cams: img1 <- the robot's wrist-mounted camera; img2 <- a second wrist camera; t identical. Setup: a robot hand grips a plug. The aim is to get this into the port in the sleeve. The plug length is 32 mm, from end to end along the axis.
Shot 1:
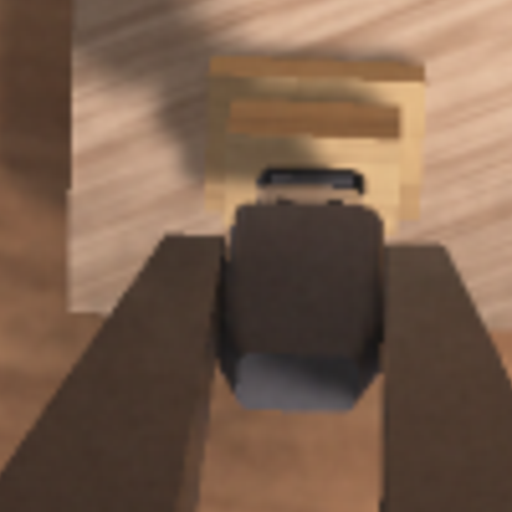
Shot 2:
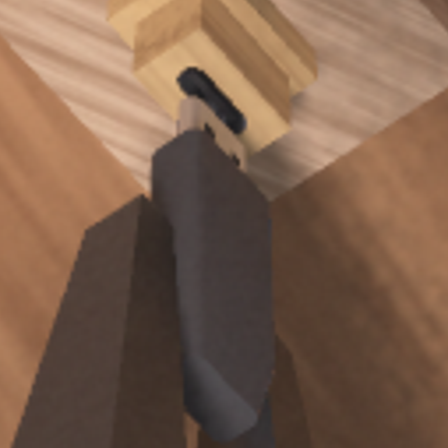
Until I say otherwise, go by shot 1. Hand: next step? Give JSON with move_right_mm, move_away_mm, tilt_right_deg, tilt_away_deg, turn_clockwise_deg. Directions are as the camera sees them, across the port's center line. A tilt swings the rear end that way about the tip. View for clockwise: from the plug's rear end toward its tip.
{"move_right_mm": 0.0, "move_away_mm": 0.1, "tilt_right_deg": 0, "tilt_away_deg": 0, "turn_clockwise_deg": 0}

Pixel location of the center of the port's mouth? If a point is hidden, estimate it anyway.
x=311, y=184

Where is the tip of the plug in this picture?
x=310, y=201

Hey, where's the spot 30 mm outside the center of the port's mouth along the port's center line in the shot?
x=299, y=347

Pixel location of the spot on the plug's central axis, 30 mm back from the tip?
x=298, y=370

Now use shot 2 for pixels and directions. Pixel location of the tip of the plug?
x=211, y=128

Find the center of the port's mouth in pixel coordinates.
x=212, y=101

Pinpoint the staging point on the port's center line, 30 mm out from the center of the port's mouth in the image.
x=210, y=343

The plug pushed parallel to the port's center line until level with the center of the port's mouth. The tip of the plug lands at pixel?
x=211, y=102

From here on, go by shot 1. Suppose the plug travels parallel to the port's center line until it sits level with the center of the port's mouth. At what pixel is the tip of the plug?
x=311, y=183
